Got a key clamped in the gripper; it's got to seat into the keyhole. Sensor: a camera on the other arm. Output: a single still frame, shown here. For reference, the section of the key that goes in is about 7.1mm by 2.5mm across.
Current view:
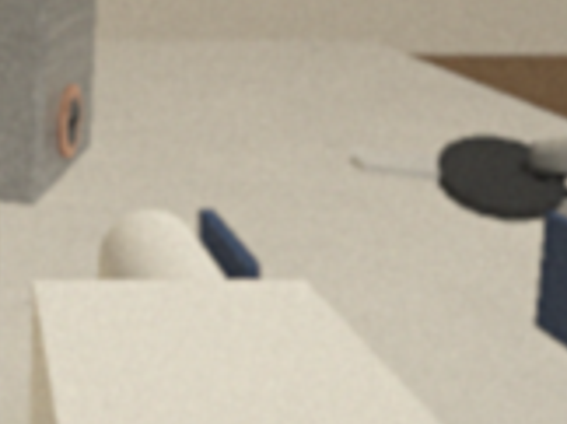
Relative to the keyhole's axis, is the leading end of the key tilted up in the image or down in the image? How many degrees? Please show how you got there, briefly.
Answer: Leading end at x=351, y=156
30 mm back along its center line: x=487, y=175
If it were straight, that would be at x=488, y=169
The difference has a component of 5.4 px down in the image
At about 4.45 px/mm, that's 5.4 / 4.45 = 1.2 mm
Its tail end leans asin(1.2 / 30) = 2° that way, so its leading end points up in the image
Answer: 2 deg up
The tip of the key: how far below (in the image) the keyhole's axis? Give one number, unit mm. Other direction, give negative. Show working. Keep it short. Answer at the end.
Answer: Leading end at x=351, y=156, keyhole at x=73, y=121
Gap along the axis ≈ 68.2 mm
Pushed straight in, it lands at x=66, y=128
Its miss has a component of 7.9 px down in the image
Scale that way ≈ 4.02 px/mm
Offset = 7.9 / 4.02 = 2.0 mm
Answer: 2.0
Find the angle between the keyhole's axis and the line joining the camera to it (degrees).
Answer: 76
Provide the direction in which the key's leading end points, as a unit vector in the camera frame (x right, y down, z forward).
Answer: [-0.96, -0.12, 0.23]
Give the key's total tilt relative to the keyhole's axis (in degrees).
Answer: 2
